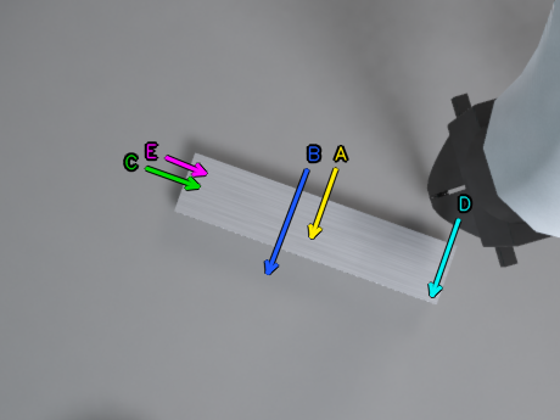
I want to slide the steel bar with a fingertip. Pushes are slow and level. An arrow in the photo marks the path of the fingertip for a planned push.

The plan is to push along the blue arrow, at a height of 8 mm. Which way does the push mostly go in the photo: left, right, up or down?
down

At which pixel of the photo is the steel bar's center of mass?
(314, 228)

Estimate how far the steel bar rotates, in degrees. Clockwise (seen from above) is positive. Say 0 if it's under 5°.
-39
